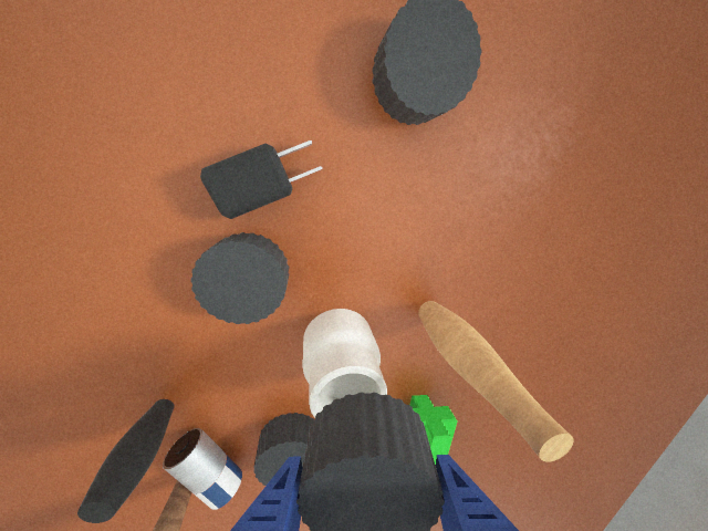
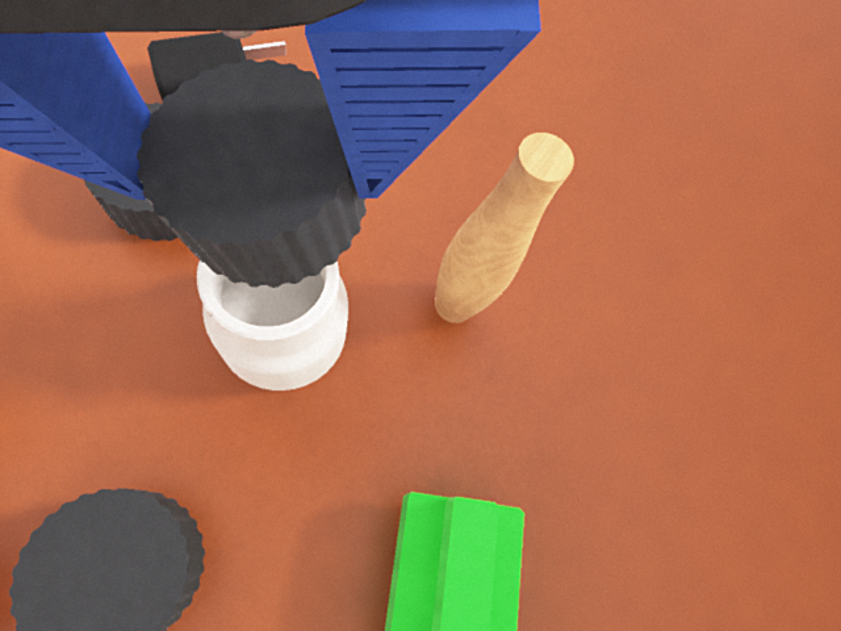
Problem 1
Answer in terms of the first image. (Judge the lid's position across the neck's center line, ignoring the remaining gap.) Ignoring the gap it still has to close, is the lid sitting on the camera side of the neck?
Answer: Yes
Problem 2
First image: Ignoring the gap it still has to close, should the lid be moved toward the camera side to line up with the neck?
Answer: No
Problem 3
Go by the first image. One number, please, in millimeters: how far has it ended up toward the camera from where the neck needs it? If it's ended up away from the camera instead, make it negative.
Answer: +7 mm
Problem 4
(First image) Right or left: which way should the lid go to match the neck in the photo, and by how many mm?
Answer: Left, 4 mm
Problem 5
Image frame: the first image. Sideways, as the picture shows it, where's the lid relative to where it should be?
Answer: Too far right
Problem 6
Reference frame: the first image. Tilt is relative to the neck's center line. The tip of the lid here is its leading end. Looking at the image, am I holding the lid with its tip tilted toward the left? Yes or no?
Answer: No
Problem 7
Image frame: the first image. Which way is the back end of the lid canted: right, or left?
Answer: It's canted left.
